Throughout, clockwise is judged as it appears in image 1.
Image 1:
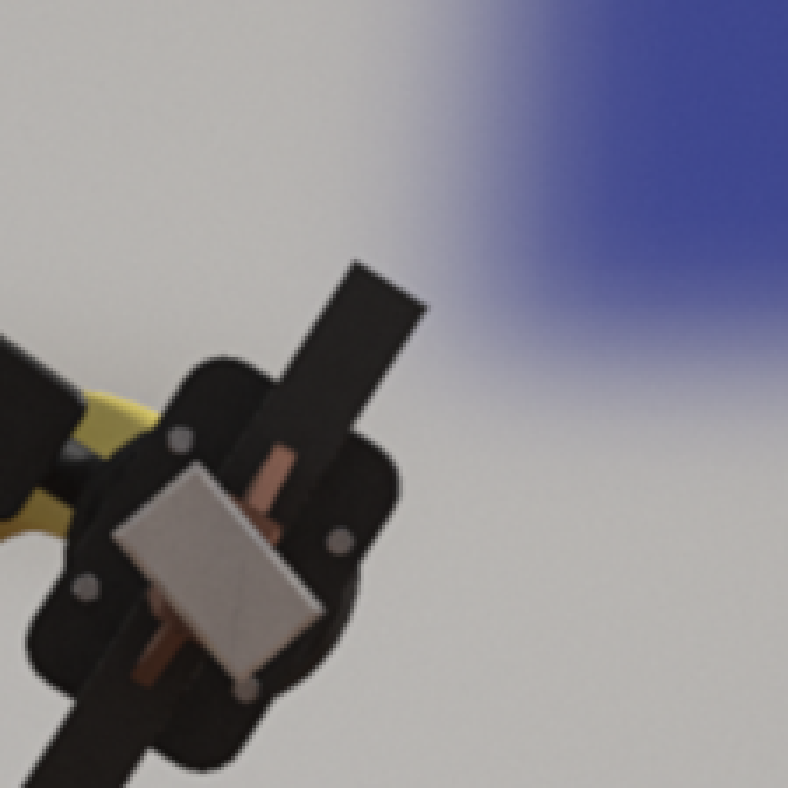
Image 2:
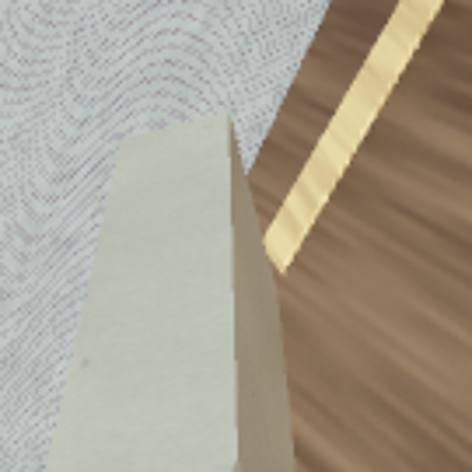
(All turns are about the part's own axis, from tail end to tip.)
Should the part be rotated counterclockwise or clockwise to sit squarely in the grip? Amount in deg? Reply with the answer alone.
counterclockwise, 17°
